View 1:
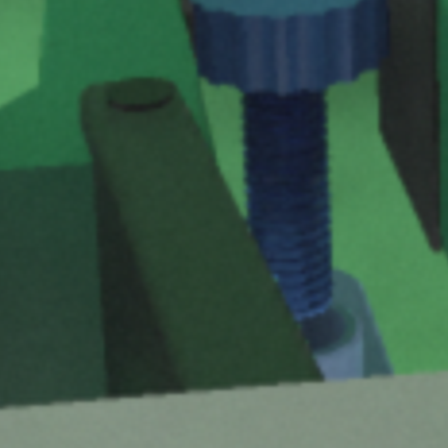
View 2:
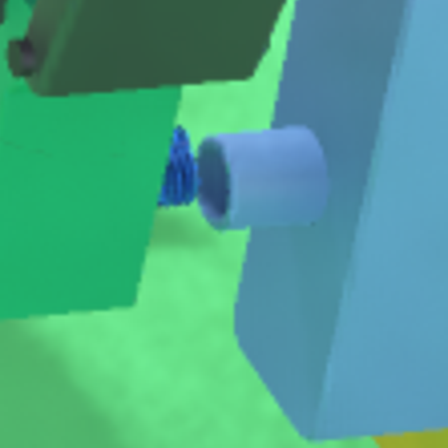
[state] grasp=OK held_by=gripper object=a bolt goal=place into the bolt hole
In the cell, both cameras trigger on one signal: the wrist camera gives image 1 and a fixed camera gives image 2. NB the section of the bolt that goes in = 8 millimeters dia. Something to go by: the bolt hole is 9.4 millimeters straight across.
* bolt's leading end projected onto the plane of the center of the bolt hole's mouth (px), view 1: [292, 339]
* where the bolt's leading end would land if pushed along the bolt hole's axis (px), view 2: [217, 171]
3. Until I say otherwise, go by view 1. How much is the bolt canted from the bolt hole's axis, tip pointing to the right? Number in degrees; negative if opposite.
0
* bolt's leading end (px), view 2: [186, 174]
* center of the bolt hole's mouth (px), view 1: [296, 325]
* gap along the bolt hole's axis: 4.2 mm
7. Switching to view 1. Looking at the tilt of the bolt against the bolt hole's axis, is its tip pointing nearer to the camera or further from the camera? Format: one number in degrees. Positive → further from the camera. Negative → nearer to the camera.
0
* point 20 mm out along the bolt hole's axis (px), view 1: [289, 130]
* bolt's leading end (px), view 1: [291, 298]
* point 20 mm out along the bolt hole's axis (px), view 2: [62, 197]
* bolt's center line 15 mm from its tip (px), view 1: [285, 149]
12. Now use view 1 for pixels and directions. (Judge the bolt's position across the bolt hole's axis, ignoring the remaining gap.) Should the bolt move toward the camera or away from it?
away
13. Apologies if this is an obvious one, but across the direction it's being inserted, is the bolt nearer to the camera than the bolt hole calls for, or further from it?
nearer
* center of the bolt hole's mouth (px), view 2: [212, 183]
